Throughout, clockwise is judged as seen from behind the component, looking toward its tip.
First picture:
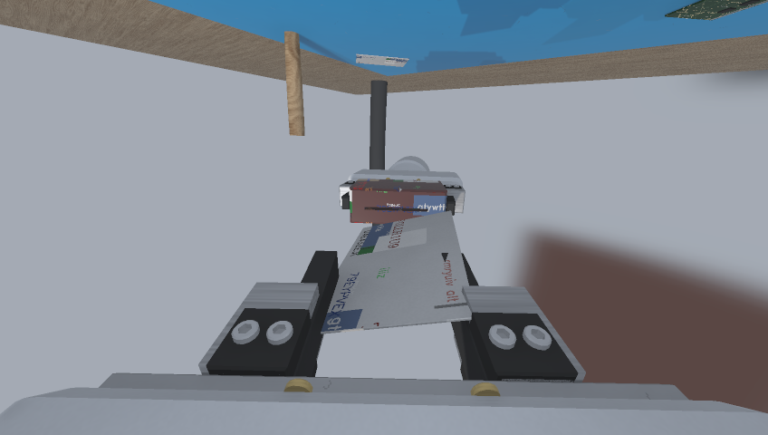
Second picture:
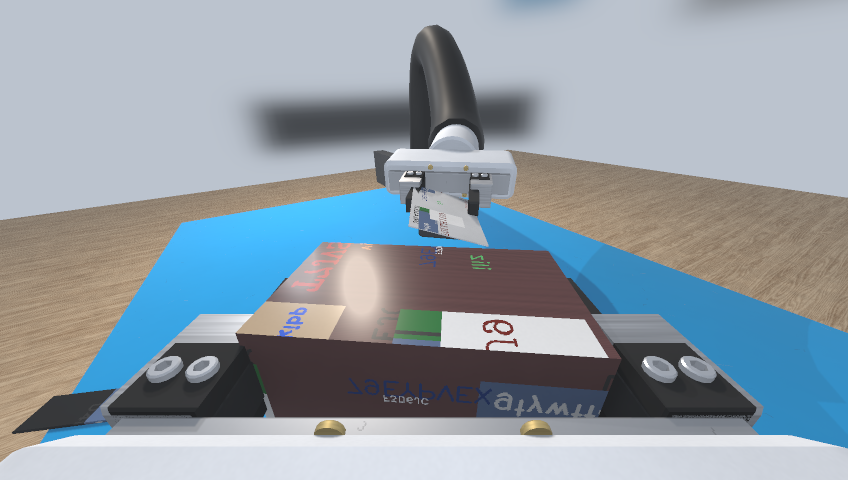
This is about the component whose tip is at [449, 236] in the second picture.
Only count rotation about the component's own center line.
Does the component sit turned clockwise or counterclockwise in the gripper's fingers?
Counterclockwise
